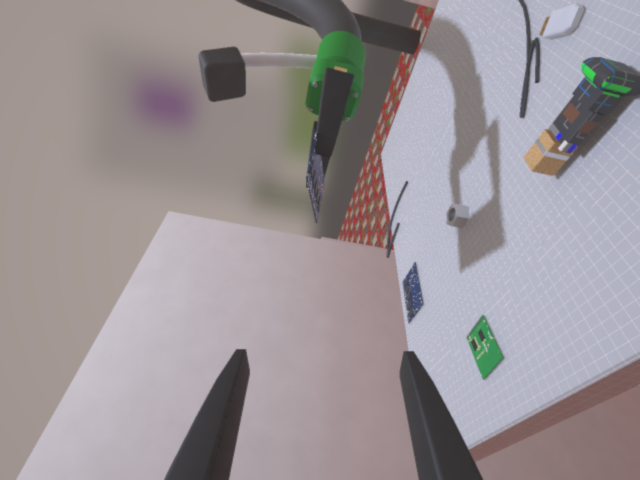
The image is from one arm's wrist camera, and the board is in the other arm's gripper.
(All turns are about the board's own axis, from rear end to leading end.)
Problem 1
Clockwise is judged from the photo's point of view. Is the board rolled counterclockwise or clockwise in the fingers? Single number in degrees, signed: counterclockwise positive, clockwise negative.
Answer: +16
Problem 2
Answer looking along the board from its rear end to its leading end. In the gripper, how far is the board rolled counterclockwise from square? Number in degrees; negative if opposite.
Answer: -16
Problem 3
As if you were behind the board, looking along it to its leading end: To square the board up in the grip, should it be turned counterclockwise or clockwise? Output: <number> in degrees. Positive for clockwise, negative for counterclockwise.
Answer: -16
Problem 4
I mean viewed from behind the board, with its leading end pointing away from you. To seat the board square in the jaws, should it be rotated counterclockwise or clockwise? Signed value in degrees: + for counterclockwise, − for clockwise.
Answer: +16
